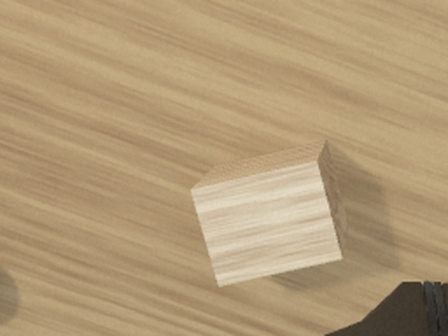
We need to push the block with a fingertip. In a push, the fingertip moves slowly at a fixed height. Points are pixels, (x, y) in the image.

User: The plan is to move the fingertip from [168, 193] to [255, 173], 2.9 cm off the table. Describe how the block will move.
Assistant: It slides, and turns clockwise by about 35° (seen from above).
